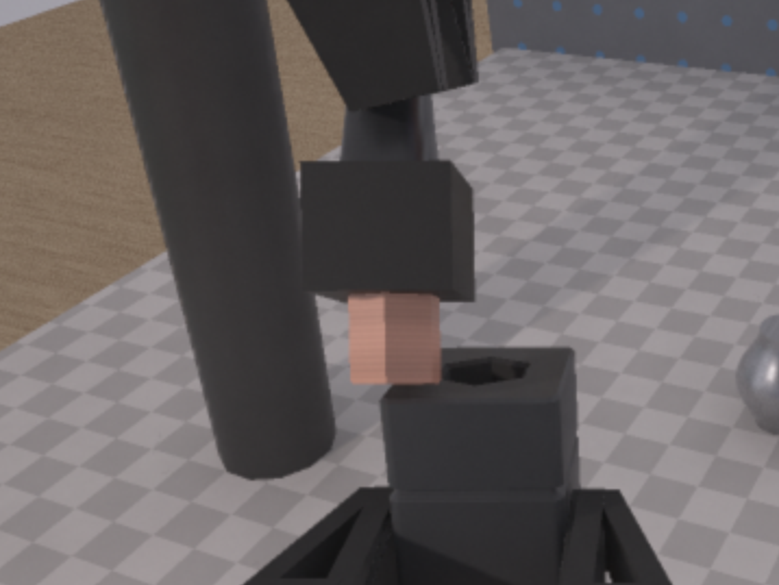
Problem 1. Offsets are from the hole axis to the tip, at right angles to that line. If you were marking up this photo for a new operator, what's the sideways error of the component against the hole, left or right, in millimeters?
Left, 8 mm
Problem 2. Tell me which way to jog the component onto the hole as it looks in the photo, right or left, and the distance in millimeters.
Right, 8 millimeters
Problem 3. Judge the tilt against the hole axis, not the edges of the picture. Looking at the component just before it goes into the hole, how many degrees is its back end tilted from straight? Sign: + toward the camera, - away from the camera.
-17°
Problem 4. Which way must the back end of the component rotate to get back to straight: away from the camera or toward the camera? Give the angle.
Toward the camera, 17°
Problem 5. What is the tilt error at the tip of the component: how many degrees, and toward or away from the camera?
17° toward the camera
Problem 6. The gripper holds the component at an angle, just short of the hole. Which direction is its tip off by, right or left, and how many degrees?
Left, 4 degrees
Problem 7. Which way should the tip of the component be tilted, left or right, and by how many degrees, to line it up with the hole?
Right, 4 degrees
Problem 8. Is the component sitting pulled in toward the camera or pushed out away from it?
Pulled in toward the camera, 7 mm.
